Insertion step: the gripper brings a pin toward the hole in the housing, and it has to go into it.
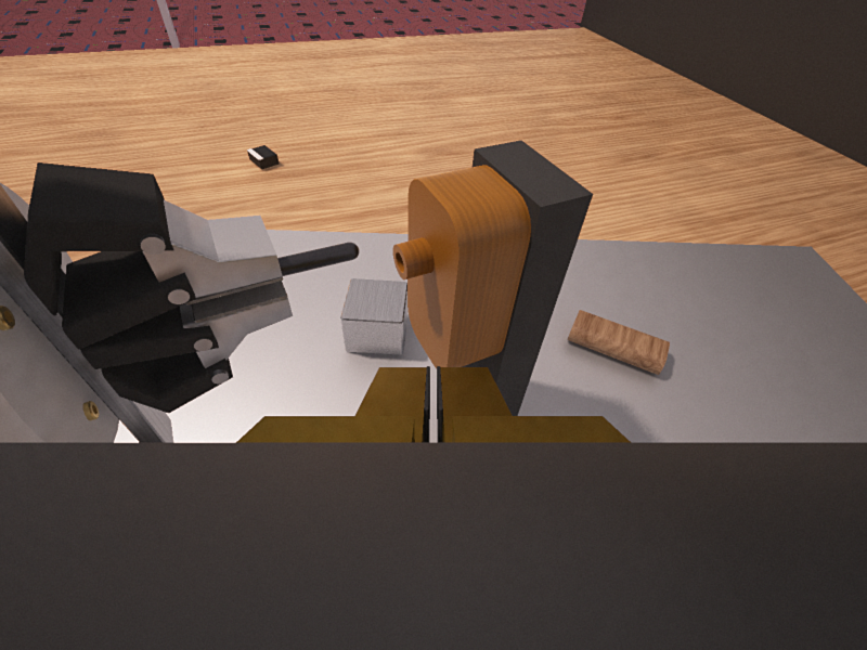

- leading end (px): (358, 249)
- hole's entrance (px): (399, 262)
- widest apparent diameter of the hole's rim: 20 px
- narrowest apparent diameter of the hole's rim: 6 px
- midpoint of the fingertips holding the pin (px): (276, 266)
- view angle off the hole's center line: 72.6°
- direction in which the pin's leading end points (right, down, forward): [0.91, -0.27, 0.32]
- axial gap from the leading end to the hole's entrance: 11.1 mm

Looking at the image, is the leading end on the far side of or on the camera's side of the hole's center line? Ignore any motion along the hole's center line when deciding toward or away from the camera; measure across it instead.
far side
